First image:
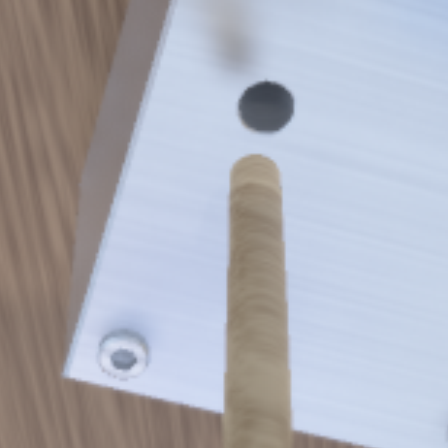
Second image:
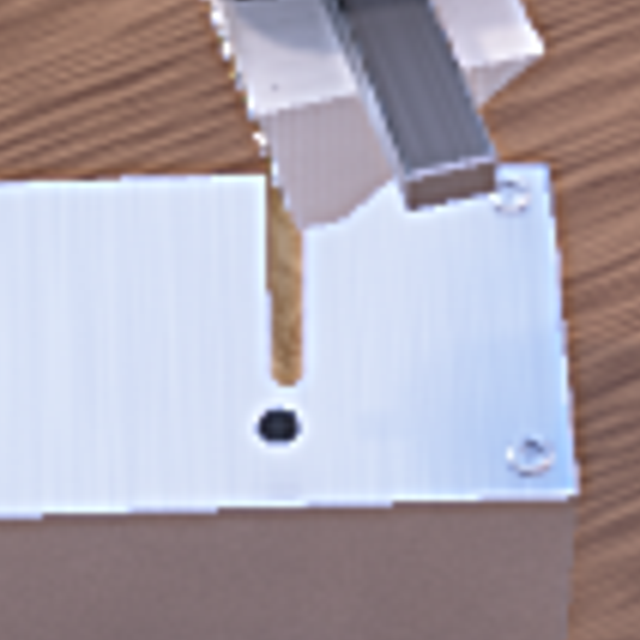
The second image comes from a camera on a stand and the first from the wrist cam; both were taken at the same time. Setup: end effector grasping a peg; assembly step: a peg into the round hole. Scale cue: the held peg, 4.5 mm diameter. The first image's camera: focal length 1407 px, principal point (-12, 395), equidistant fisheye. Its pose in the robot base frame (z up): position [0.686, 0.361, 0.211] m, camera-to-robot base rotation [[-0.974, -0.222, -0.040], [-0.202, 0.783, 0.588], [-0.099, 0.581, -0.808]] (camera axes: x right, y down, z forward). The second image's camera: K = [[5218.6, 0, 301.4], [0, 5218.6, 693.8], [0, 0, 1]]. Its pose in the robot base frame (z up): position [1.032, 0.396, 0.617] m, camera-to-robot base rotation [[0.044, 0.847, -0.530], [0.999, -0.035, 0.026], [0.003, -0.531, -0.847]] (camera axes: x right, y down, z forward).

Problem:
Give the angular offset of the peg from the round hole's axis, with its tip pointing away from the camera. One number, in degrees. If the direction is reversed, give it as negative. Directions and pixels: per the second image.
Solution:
+3.4
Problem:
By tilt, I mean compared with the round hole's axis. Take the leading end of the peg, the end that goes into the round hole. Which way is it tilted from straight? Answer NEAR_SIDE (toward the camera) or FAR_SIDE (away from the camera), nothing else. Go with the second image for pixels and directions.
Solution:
FAR_SIDE
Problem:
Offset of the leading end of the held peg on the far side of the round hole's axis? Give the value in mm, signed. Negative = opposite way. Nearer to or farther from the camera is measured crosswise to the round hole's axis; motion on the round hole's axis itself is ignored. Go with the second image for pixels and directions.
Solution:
-1.9
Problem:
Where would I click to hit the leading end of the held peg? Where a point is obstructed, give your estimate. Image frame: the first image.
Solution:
(255, 175)
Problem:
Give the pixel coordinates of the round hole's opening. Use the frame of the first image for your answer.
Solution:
(266, 108)
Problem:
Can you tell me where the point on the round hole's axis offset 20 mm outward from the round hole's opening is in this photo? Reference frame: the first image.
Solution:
(284, 205)
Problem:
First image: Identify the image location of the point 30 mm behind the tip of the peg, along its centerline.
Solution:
(257, 361)
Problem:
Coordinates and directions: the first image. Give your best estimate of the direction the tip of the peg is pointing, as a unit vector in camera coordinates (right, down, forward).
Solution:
[0.16, -0.56, 0.81]
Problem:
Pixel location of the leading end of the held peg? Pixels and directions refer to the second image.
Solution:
(286, 372)
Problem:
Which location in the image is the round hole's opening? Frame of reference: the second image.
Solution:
(278, 425)
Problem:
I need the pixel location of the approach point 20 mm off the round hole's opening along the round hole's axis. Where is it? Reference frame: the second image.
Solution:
(278, 330)
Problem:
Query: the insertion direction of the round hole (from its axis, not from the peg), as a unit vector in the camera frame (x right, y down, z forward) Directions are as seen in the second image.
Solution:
[0.00, 0.53, 0.85]
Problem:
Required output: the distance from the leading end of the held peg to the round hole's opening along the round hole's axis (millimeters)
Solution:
13.8 mm
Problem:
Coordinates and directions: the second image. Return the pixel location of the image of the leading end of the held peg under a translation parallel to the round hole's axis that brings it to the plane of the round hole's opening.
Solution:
(286, 437)
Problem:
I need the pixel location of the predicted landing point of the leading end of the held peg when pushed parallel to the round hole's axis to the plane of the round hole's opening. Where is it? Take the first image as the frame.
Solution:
(245, 111)
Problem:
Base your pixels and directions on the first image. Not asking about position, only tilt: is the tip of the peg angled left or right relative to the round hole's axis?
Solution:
right
